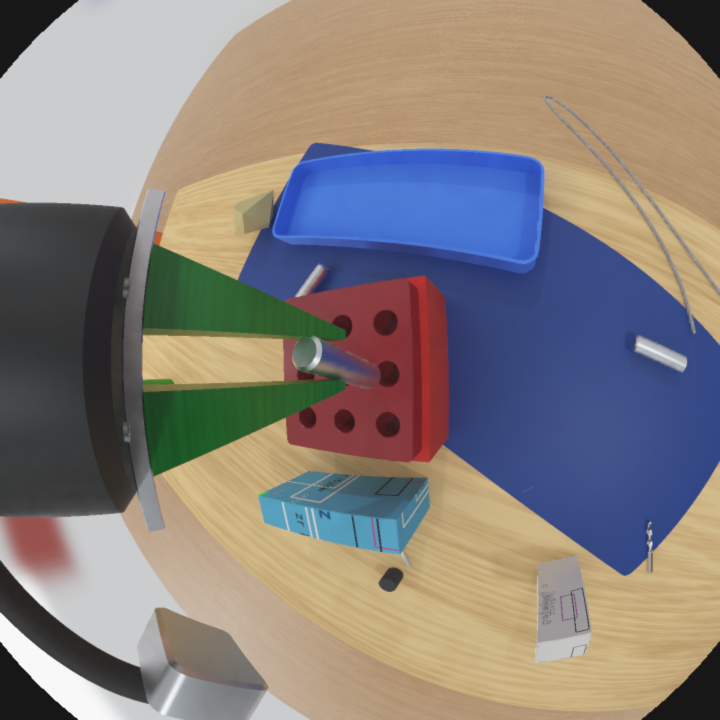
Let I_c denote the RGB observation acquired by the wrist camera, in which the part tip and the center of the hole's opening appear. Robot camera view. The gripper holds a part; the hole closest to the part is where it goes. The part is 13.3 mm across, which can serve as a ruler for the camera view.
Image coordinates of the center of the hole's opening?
(386, 374)
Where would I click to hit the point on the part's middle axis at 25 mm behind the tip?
(344, 367)
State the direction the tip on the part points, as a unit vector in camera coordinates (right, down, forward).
[0.46, 0.21, 0.87]
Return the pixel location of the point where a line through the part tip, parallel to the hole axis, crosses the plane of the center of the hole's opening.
(378, 375)
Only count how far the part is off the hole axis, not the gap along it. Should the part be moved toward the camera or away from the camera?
toward the camera
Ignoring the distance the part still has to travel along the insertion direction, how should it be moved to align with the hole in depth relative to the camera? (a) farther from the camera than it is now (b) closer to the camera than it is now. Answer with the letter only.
b
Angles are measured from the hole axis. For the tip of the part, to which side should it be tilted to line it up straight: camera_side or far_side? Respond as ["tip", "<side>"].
["tip", "camera_side"]
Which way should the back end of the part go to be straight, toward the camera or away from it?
Away from the camera, by 2°.
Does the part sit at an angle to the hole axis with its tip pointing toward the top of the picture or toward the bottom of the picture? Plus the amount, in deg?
Down, 12°
